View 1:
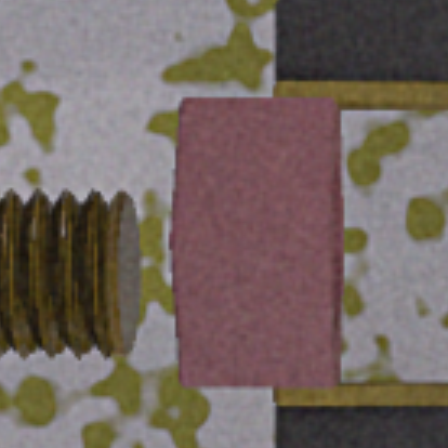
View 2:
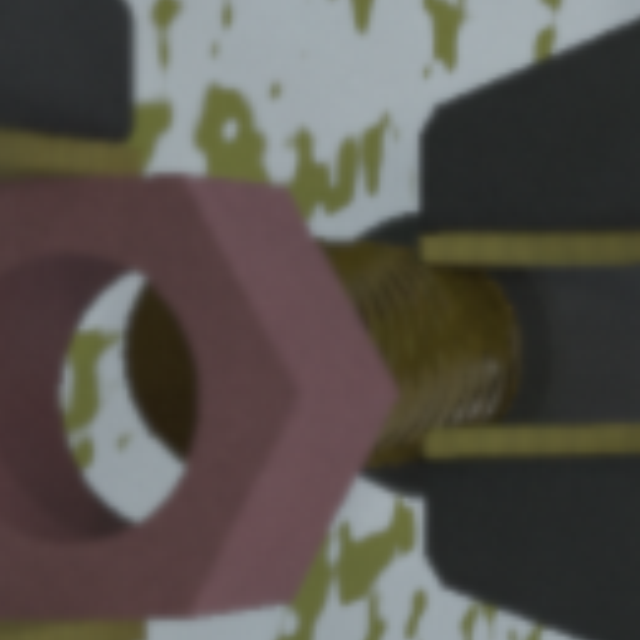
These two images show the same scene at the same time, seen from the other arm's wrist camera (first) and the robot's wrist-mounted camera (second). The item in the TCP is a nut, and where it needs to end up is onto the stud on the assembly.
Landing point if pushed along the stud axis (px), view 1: (130,244)
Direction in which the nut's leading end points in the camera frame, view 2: [0.28, 0.01, 0.96]
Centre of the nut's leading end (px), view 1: (189,244)
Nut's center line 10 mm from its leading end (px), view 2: (70,398)

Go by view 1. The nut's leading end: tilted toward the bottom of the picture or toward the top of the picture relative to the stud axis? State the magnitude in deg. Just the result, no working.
0 degrees
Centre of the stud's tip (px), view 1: (129,274)
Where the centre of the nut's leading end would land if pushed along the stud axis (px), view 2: (225,395)
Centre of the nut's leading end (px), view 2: (183,396)

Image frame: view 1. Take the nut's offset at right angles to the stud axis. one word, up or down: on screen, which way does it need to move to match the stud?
down
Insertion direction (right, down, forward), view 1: [-1.00, 0.00, 0.01]
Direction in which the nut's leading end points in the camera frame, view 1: [-1.00, 0.00, 0.01]
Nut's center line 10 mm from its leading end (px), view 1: (334,244)
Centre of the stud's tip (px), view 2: (225,352)
